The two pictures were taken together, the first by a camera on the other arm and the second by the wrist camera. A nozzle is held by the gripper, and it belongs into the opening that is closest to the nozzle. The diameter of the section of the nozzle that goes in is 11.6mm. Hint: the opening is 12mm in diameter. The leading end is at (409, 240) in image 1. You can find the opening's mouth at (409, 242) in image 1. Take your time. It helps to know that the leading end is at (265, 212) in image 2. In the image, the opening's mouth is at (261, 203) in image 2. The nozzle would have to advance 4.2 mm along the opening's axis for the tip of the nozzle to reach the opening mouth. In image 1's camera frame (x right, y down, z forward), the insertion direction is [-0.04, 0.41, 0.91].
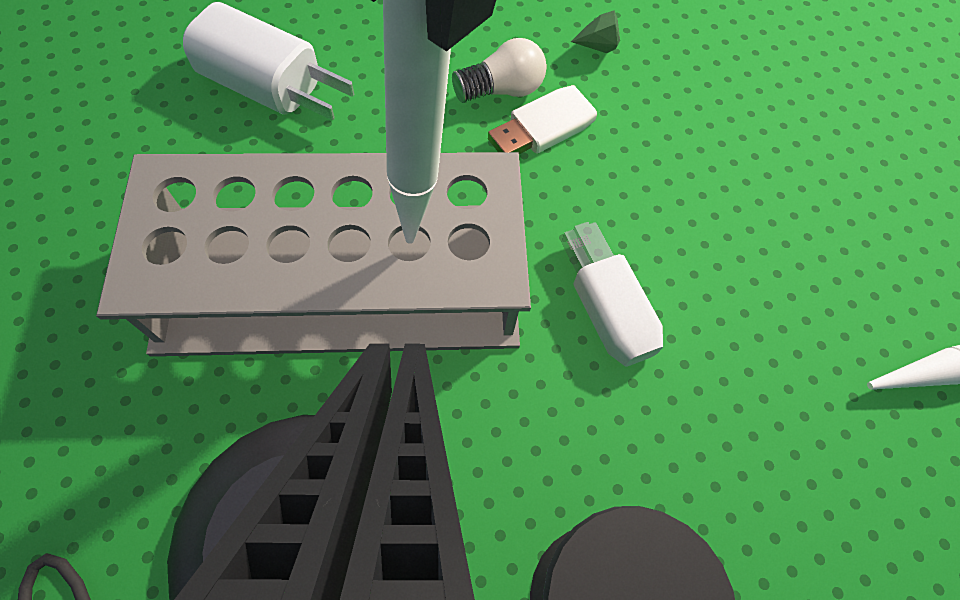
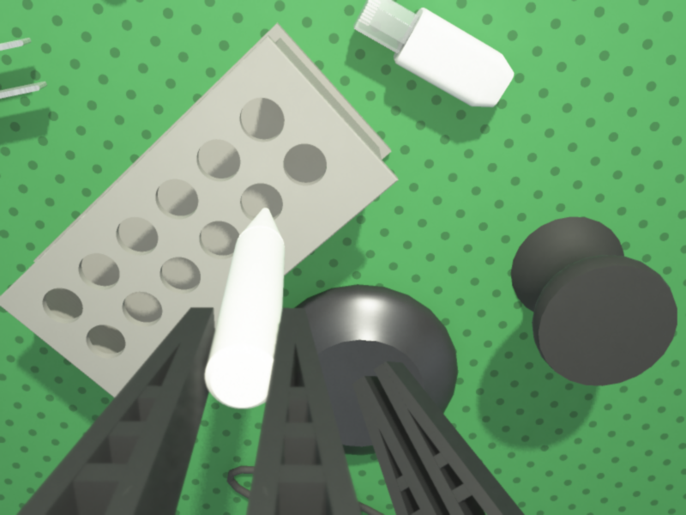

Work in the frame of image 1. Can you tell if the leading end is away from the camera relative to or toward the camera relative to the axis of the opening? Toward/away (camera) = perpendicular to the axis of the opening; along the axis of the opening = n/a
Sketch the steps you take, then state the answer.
Image 1: leading end at (409, 240), opening at (409, 242)
Image 2: leading end at (265, 212), opening at (261, 203)
Let g be the gap along the axis, d the offset away from image 1's camera, and s the offset to the right in image 1
s ≈ 0.2 mm
In image 1 it looks 0.6 mm out along the axis: 0.5 g + 0.87 d = 0.6
In image 2 it looks 2.0 mm out along the axis: 0.35 g - 0.38 d - 0.86 s = 2.0
Solving: g = 4.3 mm, d = -1.8 mm
Final answer: Toward

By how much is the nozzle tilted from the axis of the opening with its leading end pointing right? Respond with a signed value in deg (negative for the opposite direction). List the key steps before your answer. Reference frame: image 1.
Leading end at (409, 240)
50 mm back along its center line: (414, 115)
If it were straight, that would be at (395, 115)
The difference has a component of 19.7 px right
At about 4.97 px/mm, that's 19.7 / 4.97 = 4.0 mm
Its rear end leans asin(4.0 / 50) = 5° that way, so its leading end points left
Final answer: -5
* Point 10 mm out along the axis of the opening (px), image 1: (407, 223)
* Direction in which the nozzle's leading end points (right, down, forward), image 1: [-0.12, 0.42, 0.90]
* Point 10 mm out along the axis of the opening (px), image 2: (257, 216)
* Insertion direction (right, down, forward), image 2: [0.00, -0.41, 0.91]
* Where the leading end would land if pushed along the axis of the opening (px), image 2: (266, 206)
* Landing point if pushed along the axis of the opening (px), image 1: (410, 247)

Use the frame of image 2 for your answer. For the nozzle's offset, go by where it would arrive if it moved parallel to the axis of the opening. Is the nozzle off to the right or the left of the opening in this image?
The right

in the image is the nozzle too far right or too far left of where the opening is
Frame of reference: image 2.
too far right
